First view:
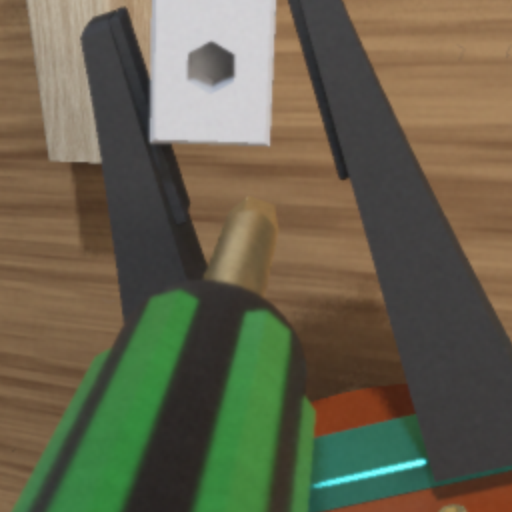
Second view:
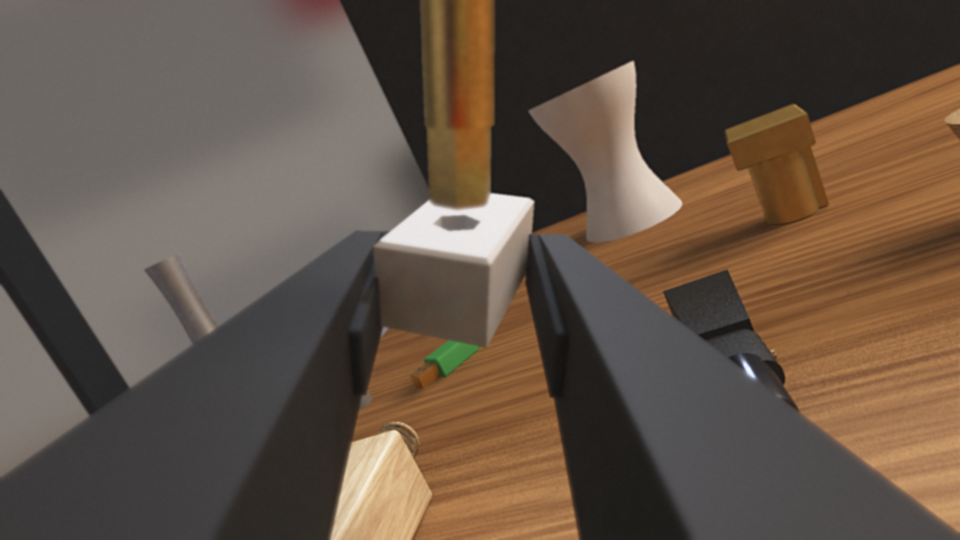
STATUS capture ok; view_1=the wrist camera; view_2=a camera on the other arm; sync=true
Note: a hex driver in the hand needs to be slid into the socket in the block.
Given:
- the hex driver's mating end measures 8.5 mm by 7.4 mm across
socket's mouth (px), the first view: [211, 67]
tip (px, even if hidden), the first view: [253, 220]
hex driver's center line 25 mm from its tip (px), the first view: [240, 266]
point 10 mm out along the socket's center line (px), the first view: [207, 81]
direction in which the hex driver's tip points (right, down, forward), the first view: [0.18, -0.28, 0.94]
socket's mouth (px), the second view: [457, 222]
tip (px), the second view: [460, 202]
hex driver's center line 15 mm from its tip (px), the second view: [458, 82]
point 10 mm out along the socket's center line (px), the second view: [457, 167]
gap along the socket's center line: 12 mm
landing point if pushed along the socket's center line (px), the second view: [459, 283]
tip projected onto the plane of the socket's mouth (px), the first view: [255, 197]
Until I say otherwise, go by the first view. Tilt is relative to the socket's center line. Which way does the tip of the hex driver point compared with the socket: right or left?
Right
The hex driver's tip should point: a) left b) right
a
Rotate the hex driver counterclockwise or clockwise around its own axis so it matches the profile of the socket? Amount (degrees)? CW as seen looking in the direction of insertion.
12 degrees clockwise
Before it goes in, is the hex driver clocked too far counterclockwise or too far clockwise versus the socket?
counterclockwise
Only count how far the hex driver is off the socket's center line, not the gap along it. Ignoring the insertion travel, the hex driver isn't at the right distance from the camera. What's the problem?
It's too far from the camera.
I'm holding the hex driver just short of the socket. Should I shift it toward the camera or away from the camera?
I should shift it toward the camera.
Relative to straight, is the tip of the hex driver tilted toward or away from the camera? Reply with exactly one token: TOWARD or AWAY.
AWAY
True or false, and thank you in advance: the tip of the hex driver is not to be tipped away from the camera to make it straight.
True
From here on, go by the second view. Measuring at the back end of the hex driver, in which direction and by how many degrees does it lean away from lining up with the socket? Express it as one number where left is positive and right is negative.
+2°
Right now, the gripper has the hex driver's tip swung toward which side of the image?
Right
